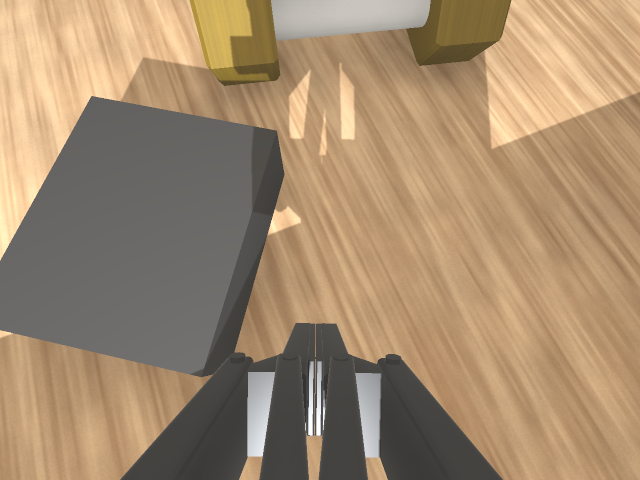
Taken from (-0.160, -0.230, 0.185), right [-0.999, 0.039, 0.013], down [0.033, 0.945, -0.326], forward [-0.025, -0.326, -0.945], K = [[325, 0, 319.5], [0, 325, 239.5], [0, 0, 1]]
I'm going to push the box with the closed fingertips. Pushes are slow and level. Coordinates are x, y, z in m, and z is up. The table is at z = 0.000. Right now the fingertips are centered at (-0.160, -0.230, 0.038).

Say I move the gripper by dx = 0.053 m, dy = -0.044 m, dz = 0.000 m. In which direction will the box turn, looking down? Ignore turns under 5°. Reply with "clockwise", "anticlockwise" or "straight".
straight

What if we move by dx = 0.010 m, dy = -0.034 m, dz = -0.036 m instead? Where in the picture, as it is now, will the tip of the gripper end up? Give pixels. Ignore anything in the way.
(295, 288)

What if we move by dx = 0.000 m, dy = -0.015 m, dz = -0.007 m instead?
(314, 317)

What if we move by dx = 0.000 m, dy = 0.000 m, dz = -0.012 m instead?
(315, 350)
